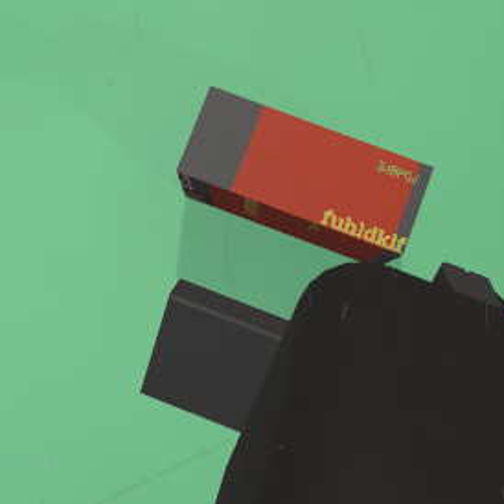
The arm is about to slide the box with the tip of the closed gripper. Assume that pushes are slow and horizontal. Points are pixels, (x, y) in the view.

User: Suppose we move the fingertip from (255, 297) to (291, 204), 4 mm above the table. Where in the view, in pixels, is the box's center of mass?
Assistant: (299, 183)

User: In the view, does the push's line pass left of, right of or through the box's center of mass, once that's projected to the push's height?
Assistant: Through it

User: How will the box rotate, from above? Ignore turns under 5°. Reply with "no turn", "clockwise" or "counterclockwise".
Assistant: no turn
